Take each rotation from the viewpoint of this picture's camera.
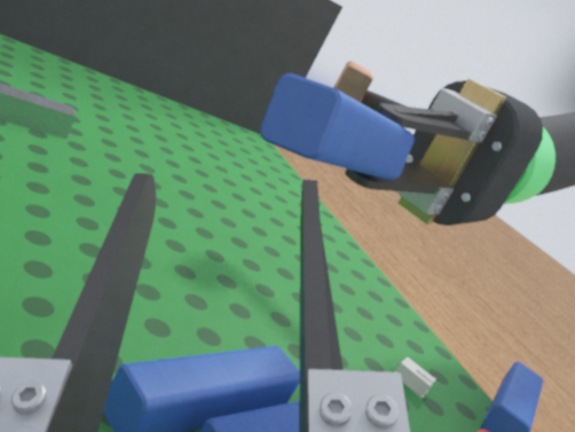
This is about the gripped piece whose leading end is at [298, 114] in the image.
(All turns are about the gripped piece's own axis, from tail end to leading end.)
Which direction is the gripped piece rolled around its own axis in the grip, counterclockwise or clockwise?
Counterclockwise

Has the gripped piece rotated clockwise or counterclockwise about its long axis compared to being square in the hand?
Counterclockwise

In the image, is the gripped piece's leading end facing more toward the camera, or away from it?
Toward
